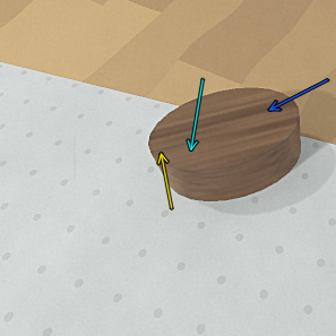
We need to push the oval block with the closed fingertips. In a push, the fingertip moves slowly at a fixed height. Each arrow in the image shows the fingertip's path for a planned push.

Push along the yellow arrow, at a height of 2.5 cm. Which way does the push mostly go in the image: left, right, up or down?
up

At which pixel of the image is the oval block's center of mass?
(230, 143)

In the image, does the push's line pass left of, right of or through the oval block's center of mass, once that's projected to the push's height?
Left of it

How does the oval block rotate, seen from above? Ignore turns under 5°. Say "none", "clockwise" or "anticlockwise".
clockwise
